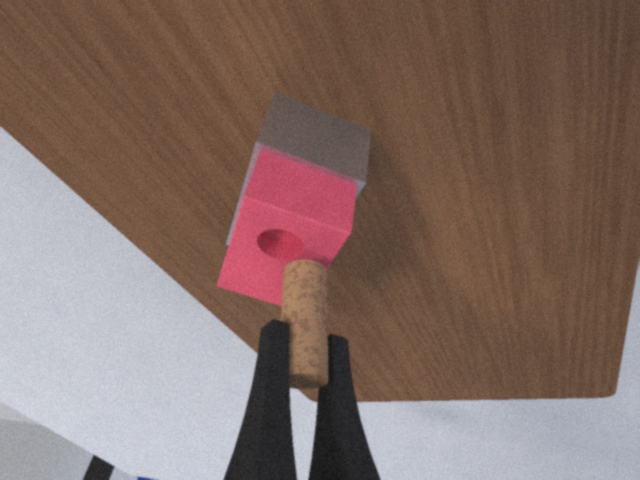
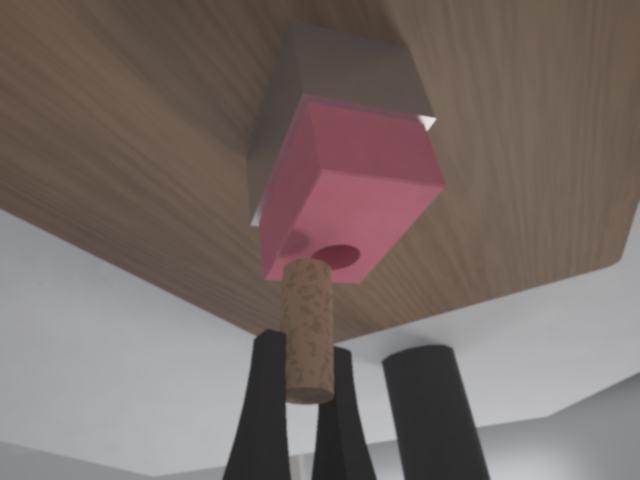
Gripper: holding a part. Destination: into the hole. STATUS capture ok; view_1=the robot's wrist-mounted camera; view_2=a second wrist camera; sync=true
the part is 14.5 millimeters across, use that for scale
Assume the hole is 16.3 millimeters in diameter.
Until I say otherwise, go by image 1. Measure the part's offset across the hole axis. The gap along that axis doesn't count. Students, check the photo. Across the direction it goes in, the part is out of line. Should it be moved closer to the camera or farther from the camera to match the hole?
Closer
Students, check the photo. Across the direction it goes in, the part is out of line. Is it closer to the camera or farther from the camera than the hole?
Farther
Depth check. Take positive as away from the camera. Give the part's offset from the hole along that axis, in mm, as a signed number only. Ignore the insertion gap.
+3.1
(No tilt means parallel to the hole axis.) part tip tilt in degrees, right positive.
-8
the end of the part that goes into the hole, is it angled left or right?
left
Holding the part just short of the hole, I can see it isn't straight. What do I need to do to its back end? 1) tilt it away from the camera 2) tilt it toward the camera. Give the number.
2
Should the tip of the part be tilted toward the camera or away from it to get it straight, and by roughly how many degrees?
Away from the camera, 3°
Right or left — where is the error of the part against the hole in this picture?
Right
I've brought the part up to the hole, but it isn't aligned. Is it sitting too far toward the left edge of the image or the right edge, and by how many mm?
The right edge, 10.1 mm
